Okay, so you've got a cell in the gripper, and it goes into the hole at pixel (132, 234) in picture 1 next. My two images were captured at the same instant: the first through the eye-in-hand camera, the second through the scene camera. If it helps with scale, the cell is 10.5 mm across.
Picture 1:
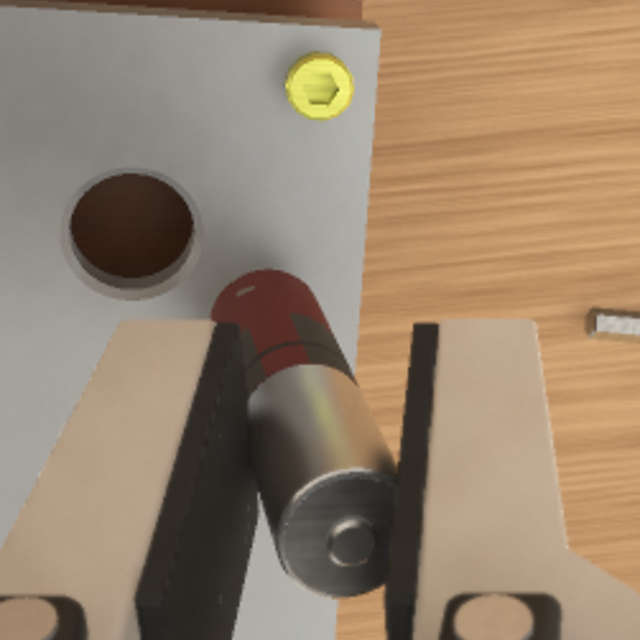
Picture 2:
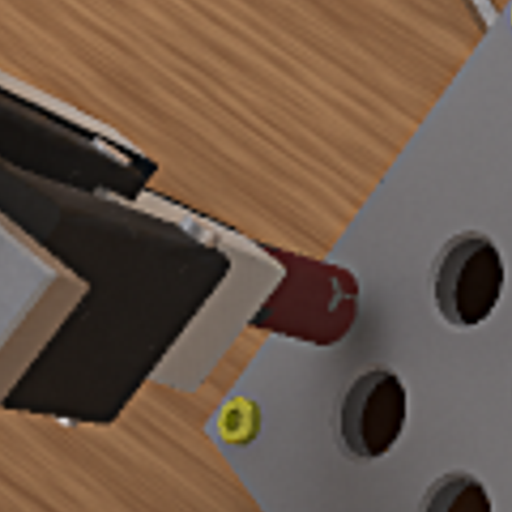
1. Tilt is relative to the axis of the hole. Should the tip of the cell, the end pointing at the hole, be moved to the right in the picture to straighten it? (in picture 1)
Yes

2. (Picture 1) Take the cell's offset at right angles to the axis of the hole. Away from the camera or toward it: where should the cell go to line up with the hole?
Toward it

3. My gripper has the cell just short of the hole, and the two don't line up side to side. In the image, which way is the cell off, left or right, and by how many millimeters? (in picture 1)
Right, 11 mm
